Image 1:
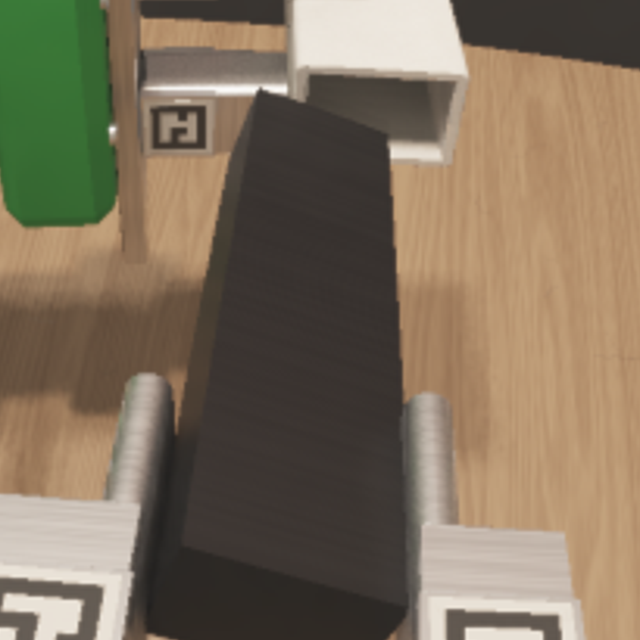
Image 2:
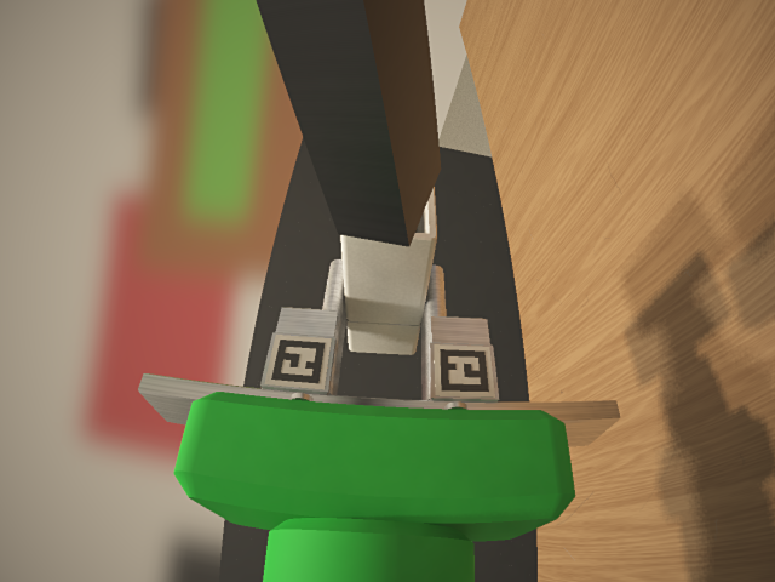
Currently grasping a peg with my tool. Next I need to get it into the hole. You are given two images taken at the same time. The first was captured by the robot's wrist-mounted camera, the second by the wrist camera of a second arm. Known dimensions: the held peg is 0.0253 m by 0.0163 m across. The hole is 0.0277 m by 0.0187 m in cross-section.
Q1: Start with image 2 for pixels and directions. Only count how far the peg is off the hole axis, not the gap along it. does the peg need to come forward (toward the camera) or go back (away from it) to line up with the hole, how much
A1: back, 14 mm
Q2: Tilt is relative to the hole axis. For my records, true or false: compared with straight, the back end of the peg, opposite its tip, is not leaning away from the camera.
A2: True
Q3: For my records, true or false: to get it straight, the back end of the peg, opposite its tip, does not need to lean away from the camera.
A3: False
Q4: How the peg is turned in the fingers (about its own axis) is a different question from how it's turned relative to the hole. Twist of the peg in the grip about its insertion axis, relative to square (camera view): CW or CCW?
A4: CW
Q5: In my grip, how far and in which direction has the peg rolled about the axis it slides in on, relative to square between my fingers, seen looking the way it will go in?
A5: 18° clockwise
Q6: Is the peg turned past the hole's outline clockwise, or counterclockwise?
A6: clockwise
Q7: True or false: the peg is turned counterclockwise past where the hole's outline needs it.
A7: False
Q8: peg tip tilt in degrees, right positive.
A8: 11
